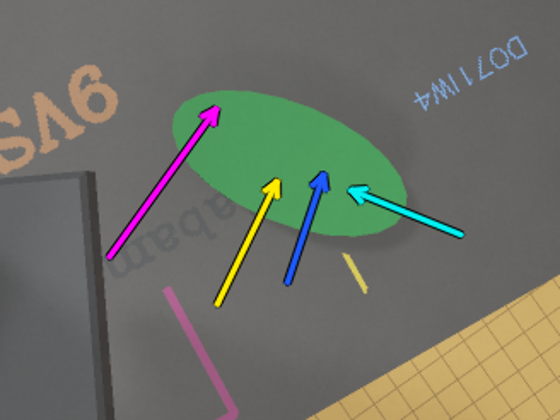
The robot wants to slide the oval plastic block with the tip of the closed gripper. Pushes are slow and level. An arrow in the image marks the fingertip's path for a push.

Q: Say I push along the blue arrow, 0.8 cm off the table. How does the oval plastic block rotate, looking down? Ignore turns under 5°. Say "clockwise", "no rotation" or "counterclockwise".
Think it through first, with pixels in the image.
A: The push goes from (287, 282) to (323, 174).
In the image, it goes mostly up.
The center of mass is at (285, 163).
The push's line passes right of the center of mass.
Pushing up, right of the center of mass, turns it counterclockwise.
Answer: counterclockwise
